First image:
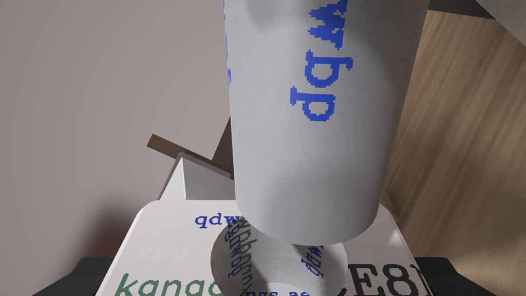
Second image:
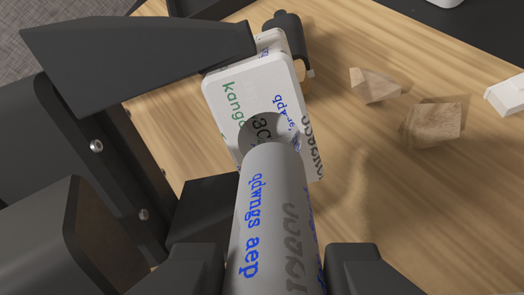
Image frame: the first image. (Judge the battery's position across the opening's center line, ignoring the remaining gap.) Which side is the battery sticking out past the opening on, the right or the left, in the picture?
right
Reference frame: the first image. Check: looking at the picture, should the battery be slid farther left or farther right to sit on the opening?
Farther left
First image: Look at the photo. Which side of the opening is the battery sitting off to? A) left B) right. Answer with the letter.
B
